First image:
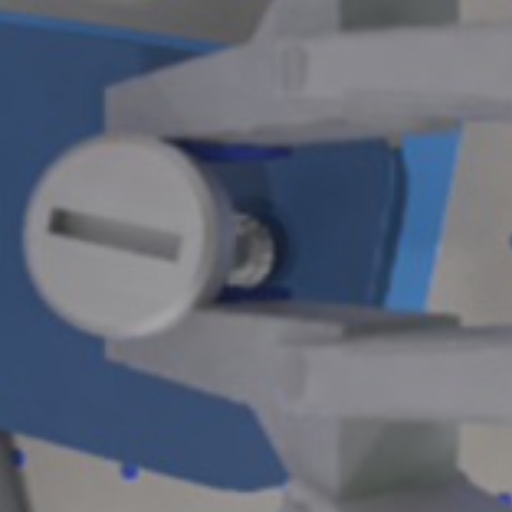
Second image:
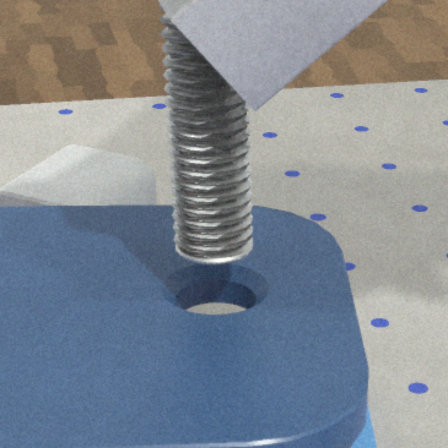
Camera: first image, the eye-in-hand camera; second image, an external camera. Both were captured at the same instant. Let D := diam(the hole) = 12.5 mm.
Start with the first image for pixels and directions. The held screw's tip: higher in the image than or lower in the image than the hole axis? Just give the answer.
Lower
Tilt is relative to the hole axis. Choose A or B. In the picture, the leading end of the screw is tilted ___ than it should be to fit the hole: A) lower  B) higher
A
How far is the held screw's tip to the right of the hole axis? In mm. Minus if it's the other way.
-0.3
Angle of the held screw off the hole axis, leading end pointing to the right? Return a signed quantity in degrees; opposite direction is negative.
1
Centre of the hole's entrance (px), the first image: [249, 245]
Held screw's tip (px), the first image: [237, 251]
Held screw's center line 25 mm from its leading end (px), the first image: [194, 245]
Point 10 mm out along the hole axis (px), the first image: [235, 245]
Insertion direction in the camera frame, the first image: [0.28, 0.02, 0.96]
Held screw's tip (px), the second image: [214, 249]
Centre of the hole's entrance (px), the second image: [215, 287]
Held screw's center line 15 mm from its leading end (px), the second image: [210, 154]
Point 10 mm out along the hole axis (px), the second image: [214, 229]
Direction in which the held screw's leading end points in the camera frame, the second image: [-0.03, 0.85, 0.53]
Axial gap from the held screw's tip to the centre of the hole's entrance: 7.1 mm
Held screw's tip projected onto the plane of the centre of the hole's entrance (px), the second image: [215, 291]
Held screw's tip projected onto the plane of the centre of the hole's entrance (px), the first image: [247, 251]
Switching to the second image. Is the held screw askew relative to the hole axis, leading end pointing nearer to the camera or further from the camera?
Nearer
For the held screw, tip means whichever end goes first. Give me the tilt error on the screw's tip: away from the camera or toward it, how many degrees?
Toward the camera, 2°
